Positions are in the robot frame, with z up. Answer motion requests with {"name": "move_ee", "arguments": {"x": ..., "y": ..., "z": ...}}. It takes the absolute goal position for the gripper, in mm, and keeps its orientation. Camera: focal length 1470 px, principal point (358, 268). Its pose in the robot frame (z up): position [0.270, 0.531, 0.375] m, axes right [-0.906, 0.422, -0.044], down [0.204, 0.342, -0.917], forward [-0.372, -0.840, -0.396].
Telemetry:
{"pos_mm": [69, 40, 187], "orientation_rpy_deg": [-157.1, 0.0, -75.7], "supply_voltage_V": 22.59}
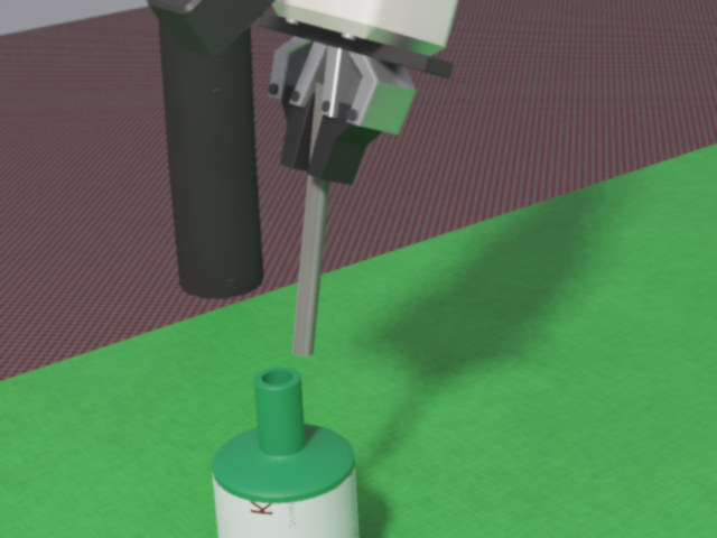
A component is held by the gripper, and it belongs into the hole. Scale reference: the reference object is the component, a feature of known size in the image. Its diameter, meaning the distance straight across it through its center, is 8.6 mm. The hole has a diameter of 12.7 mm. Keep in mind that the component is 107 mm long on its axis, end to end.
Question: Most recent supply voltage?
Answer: 22.59 V
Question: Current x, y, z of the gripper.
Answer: [69, 40, 187]
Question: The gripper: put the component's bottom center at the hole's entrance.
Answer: {"name": "move_ee", "arguments": {"x": 78, "y": 33, "z": 175}}
